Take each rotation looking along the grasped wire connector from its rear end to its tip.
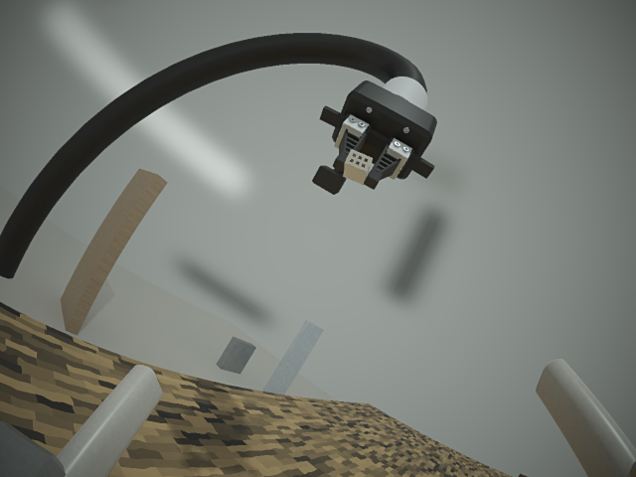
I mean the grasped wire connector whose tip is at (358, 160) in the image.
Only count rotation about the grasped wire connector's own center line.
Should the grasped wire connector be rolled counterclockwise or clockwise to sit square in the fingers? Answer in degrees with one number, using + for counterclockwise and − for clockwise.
+5
